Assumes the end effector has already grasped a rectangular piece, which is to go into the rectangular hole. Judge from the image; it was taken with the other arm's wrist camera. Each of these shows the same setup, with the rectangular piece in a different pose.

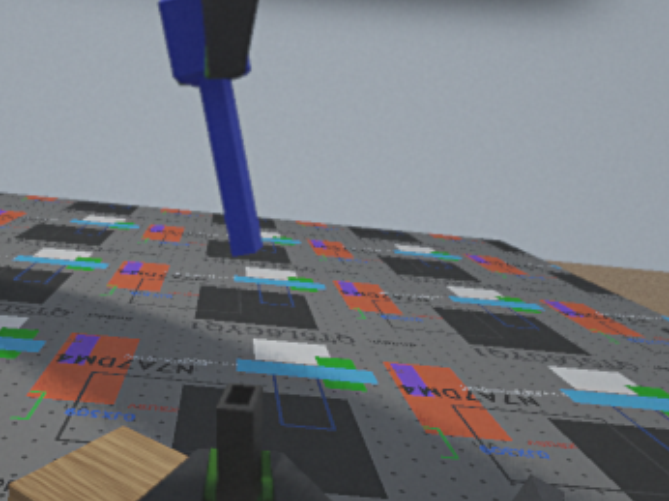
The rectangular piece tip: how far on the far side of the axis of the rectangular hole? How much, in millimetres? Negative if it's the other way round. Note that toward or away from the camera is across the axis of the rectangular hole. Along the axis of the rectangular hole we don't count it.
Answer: 4.4
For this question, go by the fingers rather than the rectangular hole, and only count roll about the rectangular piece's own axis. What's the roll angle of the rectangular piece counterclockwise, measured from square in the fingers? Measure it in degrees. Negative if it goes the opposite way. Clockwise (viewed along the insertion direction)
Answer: -30
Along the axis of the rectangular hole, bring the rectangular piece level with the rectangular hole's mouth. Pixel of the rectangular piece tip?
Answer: (246, 385)

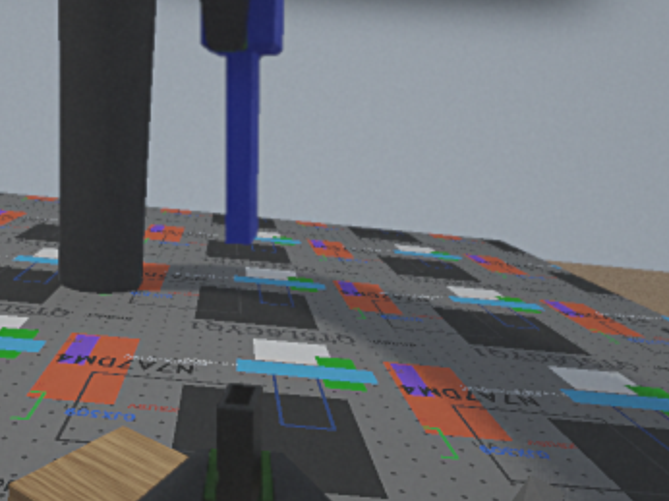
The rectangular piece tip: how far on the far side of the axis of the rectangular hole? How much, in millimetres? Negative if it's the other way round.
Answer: 0.0
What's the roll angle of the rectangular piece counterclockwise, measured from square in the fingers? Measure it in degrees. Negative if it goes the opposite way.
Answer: 0
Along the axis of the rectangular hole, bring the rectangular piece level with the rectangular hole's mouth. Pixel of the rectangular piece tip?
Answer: (240, 394)

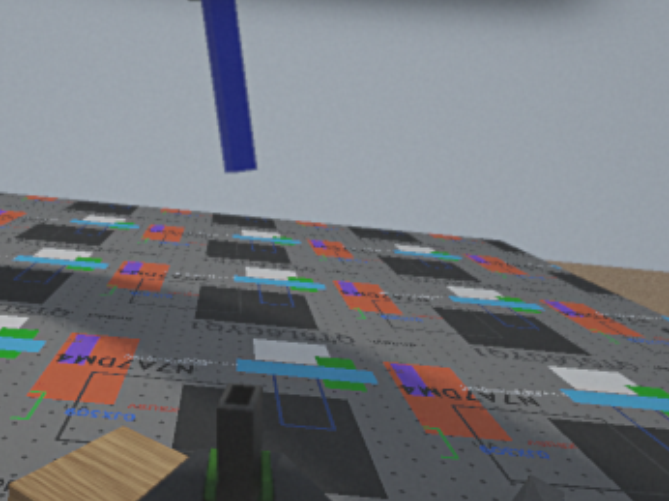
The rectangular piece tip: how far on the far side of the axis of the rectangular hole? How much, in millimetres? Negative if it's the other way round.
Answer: 3.9
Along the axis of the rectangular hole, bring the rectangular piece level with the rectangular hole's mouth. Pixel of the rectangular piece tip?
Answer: (238, 386)

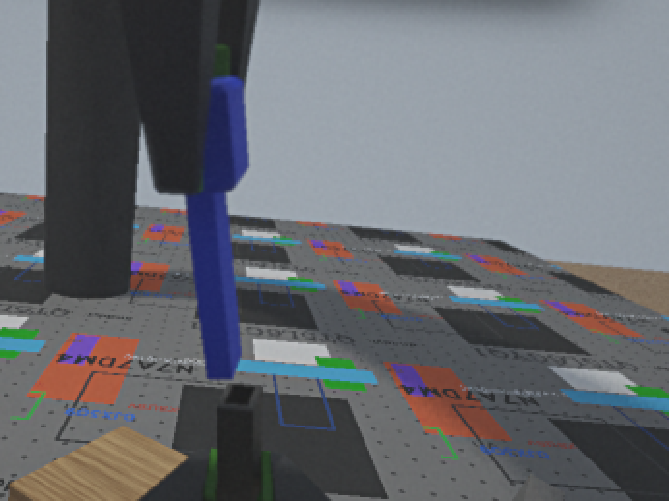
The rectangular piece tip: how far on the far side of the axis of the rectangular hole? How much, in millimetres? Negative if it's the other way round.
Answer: -11.8
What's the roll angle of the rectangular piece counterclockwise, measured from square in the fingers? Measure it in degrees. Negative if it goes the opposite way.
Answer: 0
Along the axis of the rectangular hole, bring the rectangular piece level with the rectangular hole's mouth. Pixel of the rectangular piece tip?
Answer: (224, 422)

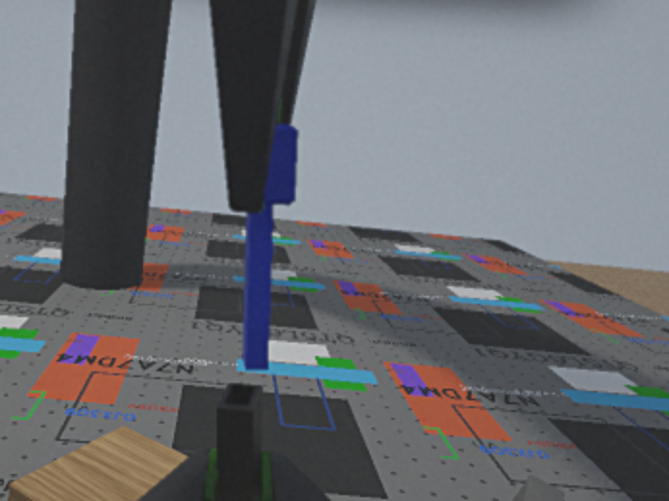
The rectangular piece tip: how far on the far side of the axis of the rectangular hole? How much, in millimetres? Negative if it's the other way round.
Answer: 6.4
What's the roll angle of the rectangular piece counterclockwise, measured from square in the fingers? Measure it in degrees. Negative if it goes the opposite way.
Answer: 15
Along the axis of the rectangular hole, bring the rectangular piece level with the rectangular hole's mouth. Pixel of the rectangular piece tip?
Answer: (254, 381)

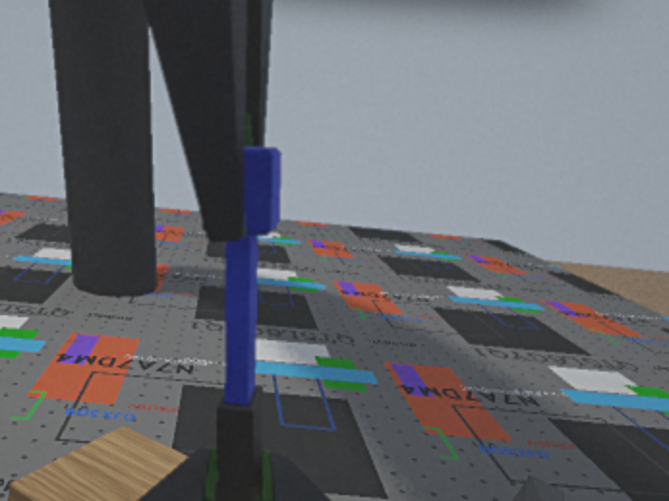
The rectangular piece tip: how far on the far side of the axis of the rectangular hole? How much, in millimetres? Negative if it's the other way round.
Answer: 0.0
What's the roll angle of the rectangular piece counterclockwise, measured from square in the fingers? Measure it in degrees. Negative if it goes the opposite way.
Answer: 0
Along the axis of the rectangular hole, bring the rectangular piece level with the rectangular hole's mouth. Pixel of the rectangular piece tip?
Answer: (240, 394)

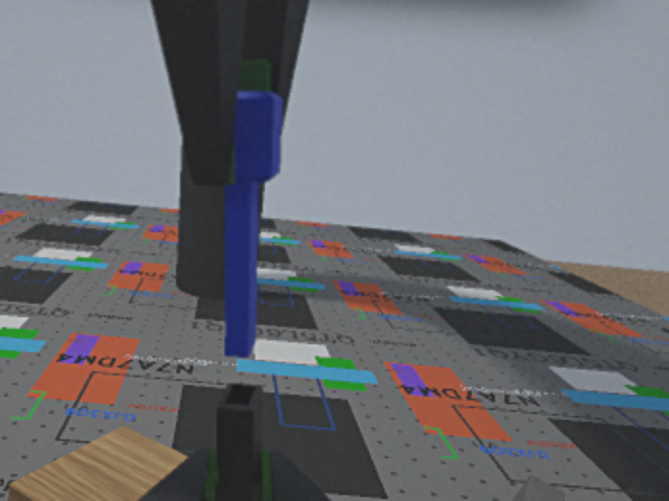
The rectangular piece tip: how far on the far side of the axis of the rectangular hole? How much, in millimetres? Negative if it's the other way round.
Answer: 0.0
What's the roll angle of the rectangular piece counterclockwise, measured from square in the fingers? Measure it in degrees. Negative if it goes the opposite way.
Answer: 14
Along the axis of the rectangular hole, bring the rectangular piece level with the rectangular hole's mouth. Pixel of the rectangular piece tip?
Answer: (240, 394)

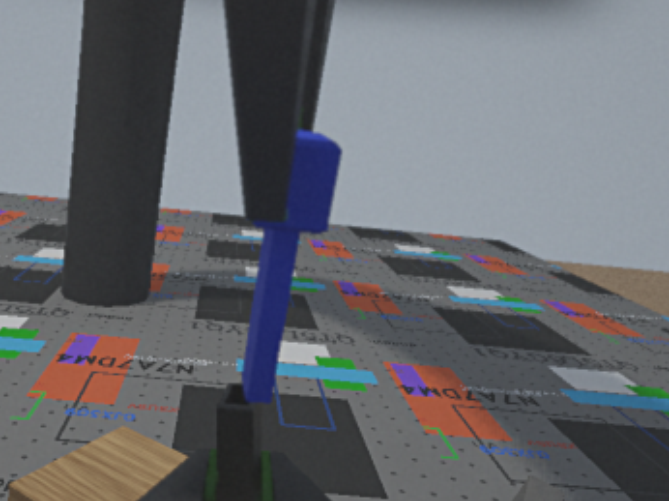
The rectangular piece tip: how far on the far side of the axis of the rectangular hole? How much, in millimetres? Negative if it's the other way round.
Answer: -5.1
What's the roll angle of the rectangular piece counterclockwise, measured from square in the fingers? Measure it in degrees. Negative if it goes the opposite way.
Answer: 19
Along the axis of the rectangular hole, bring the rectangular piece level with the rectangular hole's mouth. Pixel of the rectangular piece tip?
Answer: (255, 406)
